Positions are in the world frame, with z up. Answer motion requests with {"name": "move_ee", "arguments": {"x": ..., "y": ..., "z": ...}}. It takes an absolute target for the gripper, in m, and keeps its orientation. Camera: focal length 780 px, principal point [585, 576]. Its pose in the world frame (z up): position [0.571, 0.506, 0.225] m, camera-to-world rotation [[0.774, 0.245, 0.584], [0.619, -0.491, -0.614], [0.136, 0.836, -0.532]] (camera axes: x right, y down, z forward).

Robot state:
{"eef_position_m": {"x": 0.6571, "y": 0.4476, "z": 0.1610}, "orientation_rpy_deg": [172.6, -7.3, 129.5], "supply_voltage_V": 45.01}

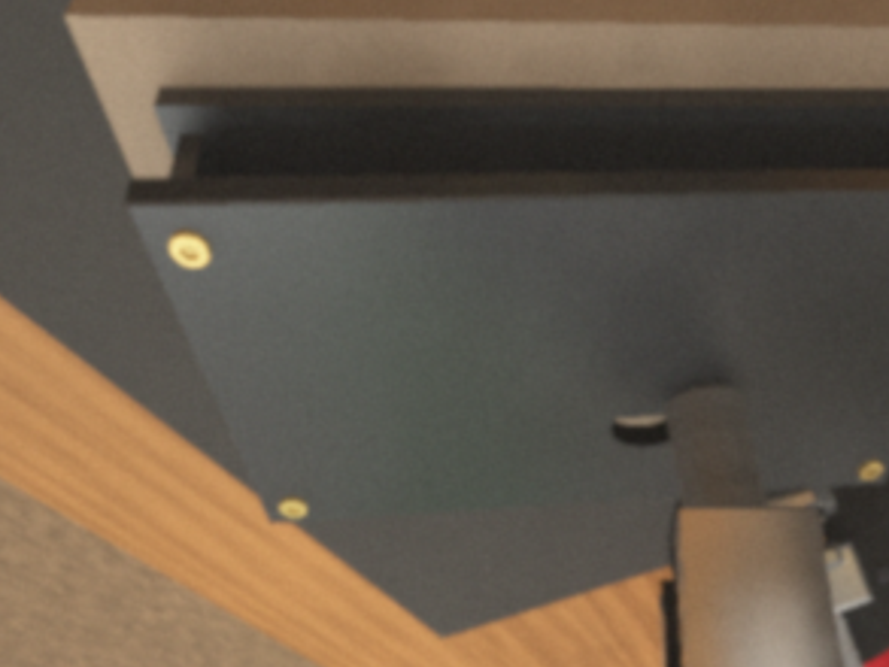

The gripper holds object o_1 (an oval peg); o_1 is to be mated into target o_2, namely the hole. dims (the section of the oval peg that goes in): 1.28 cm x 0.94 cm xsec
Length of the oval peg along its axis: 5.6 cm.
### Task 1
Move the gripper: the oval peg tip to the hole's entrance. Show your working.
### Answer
Now at {"x": 0.6571, "y": 0.4476, "z": 0.1610}
Move by {"x": -0.0025, "y": -0.0098, "z": -0.0010}
x: 0.6571 - 0.0025 = 0.6546
y: 0.4476 - 0.0098 = 0.4378
z: 0.1610 - 0.0010 = 0.1600
So: {"name": "move_ee", "arguments": {"x": 0.6546, "y": 0.4378, "z": 0.1600}}
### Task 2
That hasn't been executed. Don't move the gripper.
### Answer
{"name": "move_ee", "arguments": {"x": 0.6571, "y": 0.4476, "z": 0.1610}}
